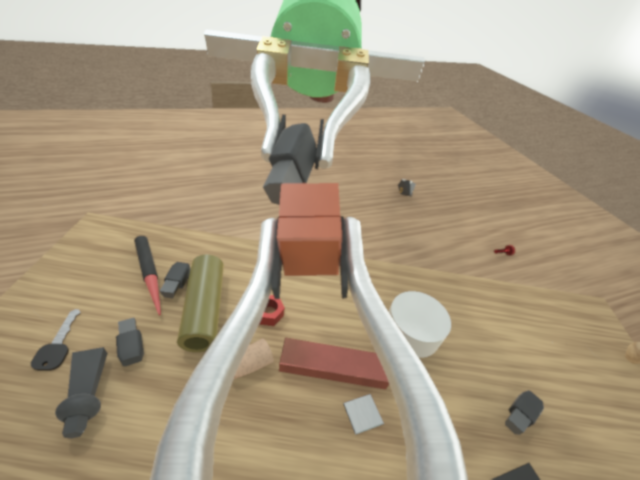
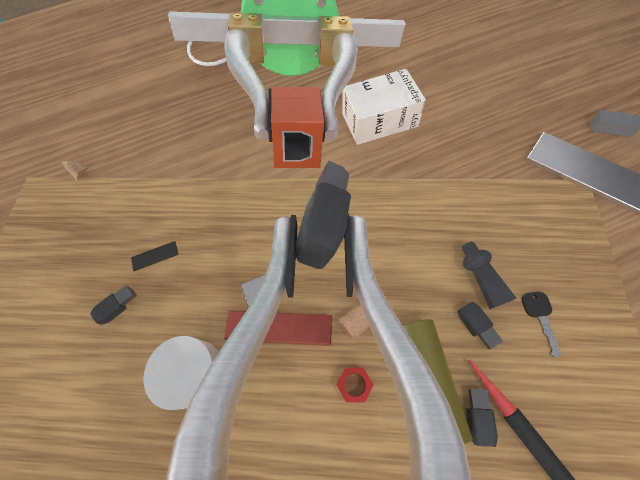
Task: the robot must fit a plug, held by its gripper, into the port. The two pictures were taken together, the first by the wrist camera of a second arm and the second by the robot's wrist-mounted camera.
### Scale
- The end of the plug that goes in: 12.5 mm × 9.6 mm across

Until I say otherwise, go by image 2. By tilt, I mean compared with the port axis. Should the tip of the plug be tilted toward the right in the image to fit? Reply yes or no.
no
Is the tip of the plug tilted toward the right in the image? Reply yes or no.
yes
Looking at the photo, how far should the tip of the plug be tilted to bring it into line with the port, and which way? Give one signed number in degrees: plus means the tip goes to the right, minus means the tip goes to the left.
-15°
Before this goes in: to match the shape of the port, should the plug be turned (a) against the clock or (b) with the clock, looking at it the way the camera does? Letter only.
a
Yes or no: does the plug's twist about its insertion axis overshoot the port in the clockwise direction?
Yes
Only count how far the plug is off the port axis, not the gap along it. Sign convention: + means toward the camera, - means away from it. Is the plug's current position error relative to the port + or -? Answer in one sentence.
The error is -.
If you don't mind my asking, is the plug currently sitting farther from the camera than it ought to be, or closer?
farther
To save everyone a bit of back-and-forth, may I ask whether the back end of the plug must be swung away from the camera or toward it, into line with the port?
Away
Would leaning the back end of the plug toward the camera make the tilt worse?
Yes
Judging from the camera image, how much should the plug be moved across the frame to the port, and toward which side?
12.9 mm toward the left
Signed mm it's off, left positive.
-12.9 mm
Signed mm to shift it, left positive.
12.9 mm
